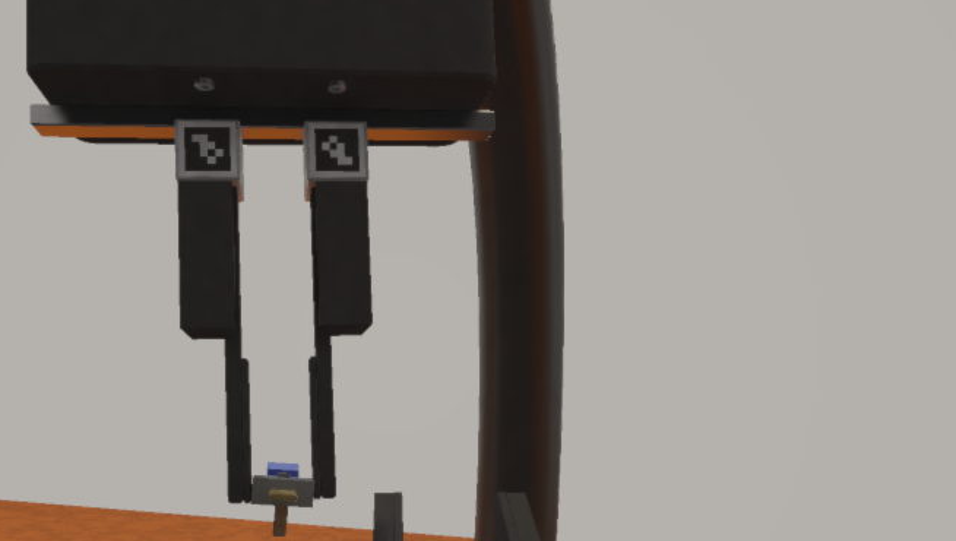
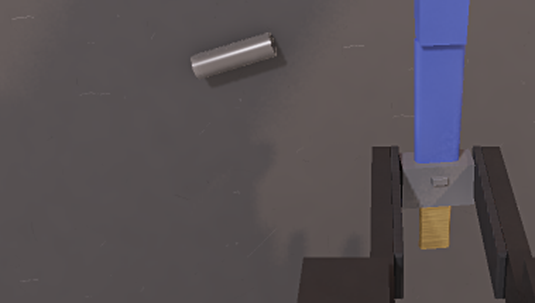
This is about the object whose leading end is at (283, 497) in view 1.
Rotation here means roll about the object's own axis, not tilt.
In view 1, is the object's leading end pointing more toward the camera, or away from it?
toward

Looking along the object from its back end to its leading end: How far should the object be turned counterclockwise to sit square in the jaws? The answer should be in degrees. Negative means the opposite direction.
-6.4

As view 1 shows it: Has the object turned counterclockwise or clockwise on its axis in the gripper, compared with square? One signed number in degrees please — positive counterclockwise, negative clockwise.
-6.4

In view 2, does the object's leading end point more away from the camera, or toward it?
away
